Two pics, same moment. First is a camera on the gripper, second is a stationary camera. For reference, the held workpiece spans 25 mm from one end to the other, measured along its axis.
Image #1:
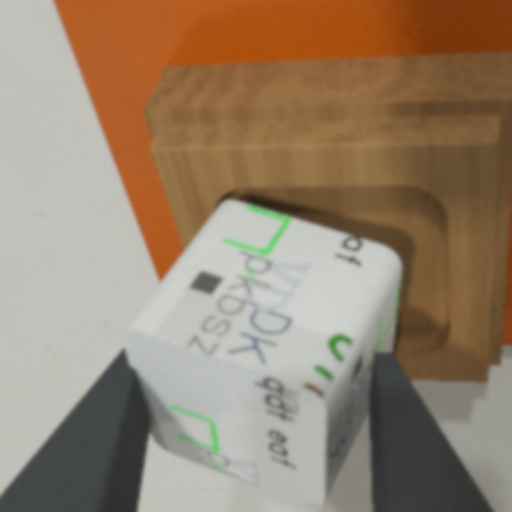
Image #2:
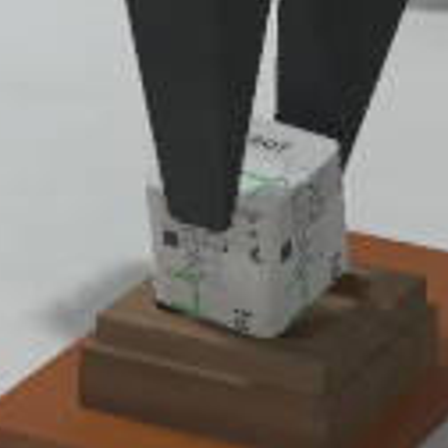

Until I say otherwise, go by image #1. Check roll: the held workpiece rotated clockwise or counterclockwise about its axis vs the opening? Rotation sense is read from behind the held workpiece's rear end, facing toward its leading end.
clockwise
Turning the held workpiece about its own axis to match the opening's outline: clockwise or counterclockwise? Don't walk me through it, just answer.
counterclockwise
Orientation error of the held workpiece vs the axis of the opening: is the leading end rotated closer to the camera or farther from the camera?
closer
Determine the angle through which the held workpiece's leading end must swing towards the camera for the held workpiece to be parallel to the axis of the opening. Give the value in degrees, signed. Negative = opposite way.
-4
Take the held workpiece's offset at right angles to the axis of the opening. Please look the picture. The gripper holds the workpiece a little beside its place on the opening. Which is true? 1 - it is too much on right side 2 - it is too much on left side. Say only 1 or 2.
2
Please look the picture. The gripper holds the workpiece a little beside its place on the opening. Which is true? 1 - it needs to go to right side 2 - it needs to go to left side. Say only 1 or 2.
1
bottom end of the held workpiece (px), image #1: [308, 294]
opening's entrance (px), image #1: [337, 279]
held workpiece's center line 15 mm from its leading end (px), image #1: [263, 368]
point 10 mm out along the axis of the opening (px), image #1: [327, 328]
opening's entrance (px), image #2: [264, 293]
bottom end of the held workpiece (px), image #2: [253, 279]
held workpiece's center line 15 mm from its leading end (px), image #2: [246, 210]
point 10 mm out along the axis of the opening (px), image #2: [266, 241]
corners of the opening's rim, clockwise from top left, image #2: [142, 307], [225, 246], [383, 280], [306, 344]
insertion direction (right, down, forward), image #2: [-0.04, 0.99, 0.15]
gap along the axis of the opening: 4.0 mm
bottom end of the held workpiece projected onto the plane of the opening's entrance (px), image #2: [252, 300]
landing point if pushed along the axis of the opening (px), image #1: [312, 275]
